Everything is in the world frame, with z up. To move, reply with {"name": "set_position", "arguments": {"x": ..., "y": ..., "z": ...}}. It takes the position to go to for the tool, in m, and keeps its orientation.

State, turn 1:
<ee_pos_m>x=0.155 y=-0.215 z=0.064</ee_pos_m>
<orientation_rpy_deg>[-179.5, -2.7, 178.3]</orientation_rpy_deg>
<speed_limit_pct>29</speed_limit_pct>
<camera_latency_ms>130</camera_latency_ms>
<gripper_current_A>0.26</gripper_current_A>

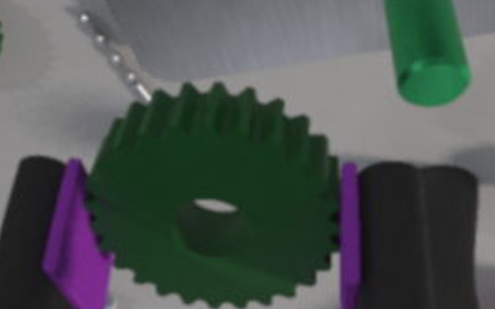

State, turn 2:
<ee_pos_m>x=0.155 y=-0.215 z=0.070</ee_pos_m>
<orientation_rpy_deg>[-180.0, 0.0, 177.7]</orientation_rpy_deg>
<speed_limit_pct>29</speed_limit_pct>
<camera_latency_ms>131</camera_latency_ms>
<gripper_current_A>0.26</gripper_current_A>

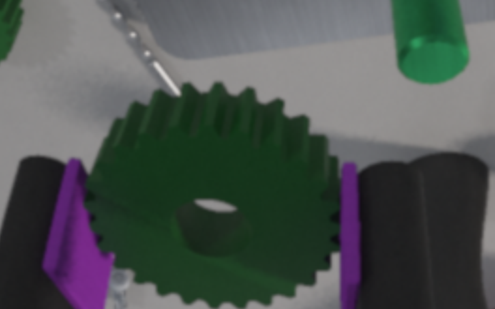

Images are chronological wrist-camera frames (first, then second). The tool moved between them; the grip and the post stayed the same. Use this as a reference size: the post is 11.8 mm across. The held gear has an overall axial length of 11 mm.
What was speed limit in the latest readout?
29%

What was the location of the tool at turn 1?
x=0.155 y=-0.215 z=0.064

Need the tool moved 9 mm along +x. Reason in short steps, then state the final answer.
Now at x=0.155 y=-0.215 z=0.070
Move by x=0.009 y=0.000 z=0.000
x: 0.155 + 0.009 = 0.164
y: -0.215 + 0.000 = -0.215
z: 0.070 + 0.000 = 0.070
=> {"name": "set_position", "arguments": {"x": 0.164, "y": -0.215, "z": 0.070}}

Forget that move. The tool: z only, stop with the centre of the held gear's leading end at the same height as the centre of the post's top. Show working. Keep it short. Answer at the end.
Now at x=0.155 y=-0.215 z=0.070
Move by x=0.000 y=0.000 z=-0.013
x: 0.155 + 0.000 = 0.155
y: -0.215 + 0.000 = -0.215
z: 0.070 - 0.013 = 0.057
=> {"name": "set_position", "arguments": {"x": 0.155, "y": -0.215, "z": 0.057}}
